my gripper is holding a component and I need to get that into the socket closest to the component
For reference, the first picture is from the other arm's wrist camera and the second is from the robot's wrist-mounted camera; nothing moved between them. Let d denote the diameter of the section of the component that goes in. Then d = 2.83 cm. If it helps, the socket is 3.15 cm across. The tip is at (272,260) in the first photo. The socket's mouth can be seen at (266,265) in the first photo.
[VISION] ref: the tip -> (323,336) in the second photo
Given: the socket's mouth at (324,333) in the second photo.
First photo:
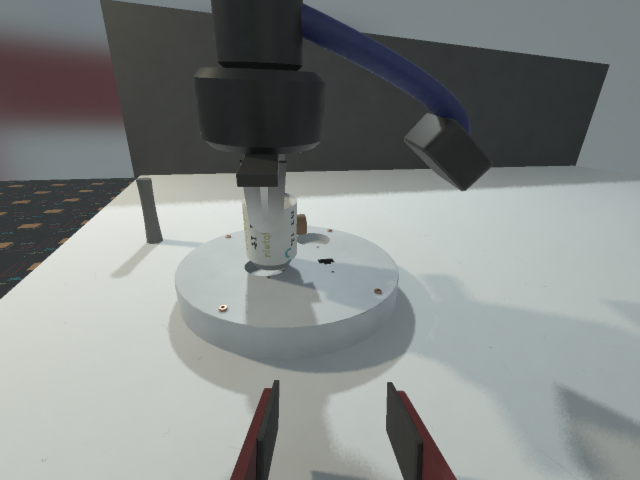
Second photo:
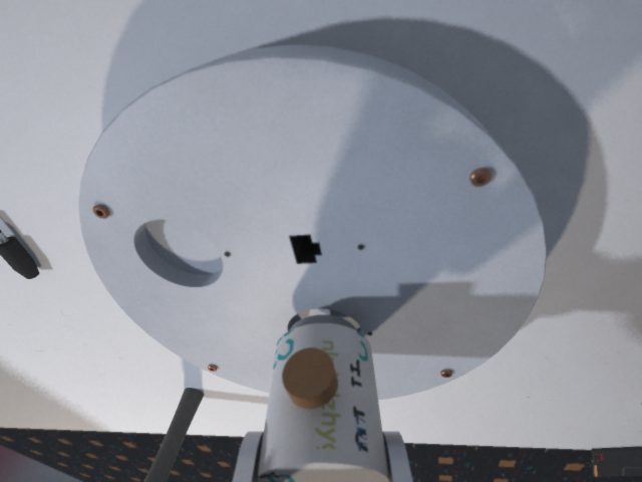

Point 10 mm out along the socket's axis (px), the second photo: (322,355)
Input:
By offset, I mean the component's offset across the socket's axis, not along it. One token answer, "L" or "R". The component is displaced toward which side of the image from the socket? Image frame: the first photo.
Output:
R
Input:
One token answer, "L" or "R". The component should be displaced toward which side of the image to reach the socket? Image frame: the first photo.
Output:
L
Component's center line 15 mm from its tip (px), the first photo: (271,242)
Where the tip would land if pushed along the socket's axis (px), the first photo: (272,265)
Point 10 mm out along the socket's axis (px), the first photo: (265,253)
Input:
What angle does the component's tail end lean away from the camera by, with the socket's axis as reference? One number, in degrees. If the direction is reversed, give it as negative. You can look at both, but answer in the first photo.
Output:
-5.8
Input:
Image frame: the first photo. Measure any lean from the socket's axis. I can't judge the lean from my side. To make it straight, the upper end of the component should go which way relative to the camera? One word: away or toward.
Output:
away
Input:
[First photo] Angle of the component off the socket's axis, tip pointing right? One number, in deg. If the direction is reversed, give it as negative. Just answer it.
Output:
0.7
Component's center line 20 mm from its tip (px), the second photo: (323,386)
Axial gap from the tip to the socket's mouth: 4 mm
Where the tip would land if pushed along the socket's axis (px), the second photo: (324,327)
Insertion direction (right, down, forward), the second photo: [0.11, -0.62, 0.78]
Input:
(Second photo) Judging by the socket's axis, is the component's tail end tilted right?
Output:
Yes
